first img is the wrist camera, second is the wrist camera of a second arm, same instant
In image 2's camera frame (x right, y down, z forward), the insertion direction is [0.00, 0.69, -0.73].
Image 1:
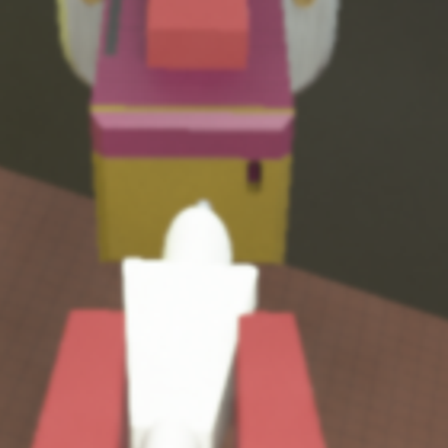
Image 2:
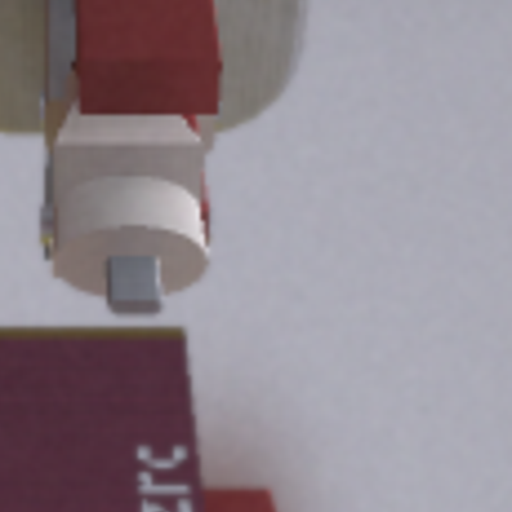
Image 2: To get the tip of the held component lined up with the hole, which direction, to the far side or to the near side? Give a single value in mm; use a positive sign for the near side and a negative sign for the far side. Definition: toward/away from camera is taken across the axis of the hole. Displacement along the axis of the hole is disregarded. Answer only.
+7.1
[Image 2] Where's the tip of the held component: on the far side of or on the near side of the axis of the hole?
far side
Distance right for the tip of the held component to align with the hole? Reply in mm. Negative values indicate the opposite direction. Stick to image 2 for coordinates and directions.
-5.9
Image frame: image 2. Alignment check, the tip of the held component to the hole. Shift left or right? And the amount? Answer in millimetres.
5.9 mm left
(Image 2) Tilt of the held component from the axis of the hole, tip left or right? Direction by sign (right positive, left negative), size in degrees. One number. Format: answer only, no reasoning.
+1
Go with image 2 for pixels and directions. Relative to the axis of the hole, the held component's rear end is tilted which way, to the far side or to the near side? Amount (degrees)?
4° to the far side
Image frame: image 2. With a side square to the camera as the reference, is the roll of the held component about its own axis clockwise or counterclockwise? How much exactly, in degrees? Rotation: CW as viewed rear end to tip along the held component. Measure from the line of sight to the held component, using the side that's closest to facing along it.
7° counterclockwise
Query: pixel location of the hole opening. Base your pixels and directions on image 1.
(253, 177)
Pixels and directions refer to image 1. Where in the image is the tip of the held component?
(202, 217)
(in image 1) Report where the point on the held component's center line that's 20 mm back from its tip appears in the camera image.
(188, 329)
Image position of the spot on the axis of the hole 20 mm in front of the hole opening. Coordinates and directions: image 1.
(258, 271)
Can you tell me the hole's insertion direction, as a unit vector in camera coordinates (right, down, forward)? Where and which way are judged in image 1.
[0.00, -0.70, 0.71]
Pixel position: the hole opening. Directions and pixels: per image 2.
(63, 368)
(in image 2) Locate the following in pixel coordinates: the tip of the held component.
(136, 307)
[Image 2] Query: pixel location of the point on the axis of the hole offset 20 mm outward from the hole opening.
(60, 226)
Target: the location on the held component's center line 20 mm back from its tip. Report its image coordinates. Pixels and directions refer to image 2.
(125, 201)
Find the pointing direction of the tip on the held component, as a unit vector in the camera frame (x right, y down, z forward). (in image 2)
[0.00, 0.63, -0.78]
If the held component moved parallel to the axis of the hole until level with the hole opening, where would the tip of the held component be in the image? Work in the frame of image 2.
(145, 439)
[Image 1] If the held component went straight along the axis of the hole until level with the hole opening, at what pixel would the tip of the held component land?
(203, 134)
